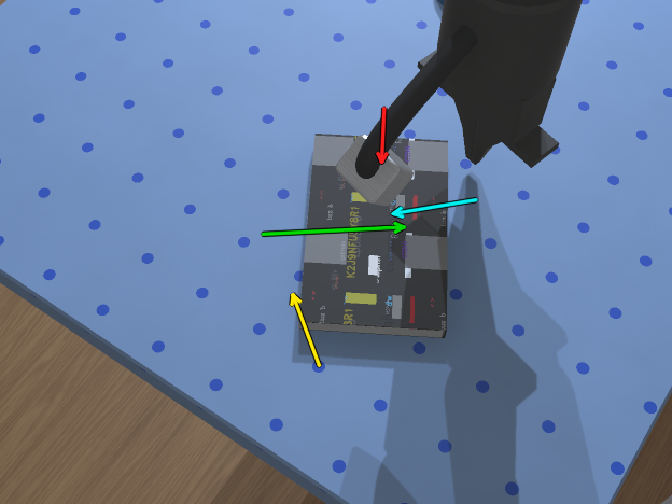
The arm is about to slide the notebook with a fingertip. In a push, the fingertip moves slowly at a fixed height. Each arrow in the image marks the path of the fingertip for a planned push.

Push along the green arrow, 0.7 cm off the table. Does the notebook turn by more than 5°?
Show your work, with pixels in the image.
The push goes from (262, 234) to (403, 227).
In the image, it goes mostly right.
The center of mass is at (376, 231).
The push's line passes through the center of mass.
Pushing right, through the center of mass, slides it with almost no turn.
Answer: No
